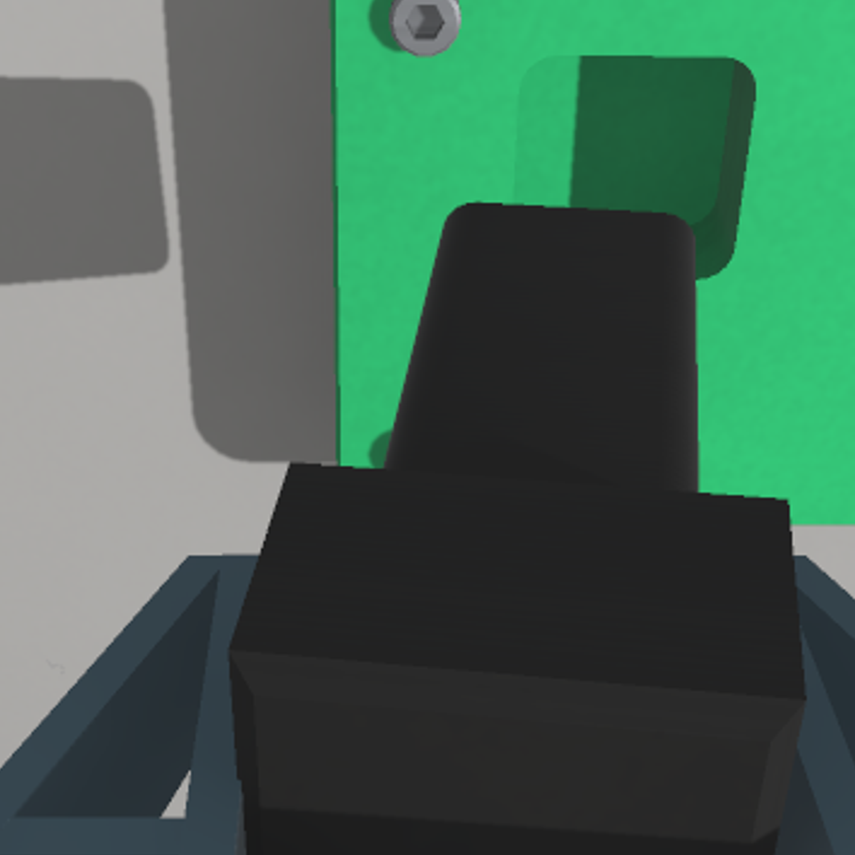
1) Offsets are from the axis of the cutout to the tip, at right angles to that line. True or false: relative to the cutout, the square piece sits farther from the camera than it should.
True

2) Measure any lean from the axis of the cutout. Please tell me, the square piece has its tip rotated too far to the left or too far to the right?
Too far to the right.

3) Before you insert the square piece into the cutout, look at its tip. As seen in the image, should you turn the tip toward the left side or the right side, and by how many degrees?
The left side, 7 degrees

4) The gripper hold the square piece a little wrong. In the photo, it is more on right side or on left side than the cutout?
Left side

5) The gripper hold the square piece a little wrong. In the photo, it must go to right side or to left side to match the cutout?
Right side
